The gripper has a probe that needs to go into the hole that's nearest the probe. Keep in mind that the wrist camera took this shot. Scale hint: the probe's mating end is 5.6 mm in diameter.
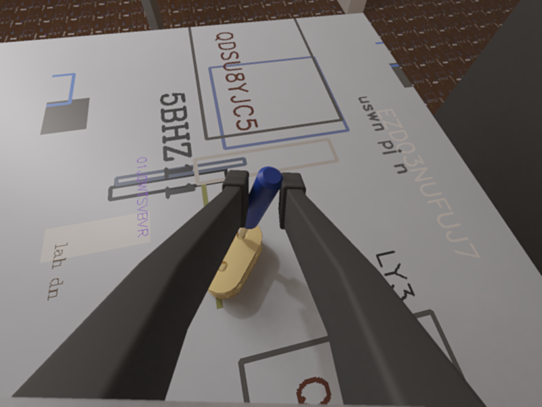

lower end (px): (240, 236)
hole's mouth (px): (241, 234)
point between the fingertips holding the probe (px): (264, 191)
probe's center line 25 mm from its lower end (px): (247, 223)
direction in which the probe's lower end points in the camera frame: [-0.27, 0.45, 0.85]
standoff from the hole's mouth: 1.2 mm
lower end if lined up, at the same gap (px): (241, 234)
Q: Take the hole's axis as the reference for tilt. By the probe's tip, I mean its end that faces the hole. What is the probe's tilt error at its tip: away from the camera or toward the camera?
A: The tip is off by 3° away from the camera.
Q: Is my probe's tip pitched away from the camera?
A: Yes.
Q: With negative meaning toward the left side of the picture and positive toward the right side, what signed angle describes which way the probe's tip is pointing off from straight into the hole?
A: -13°
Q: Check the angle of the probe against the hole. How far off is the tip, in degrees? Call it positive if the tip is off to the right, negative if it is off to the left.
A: -13°
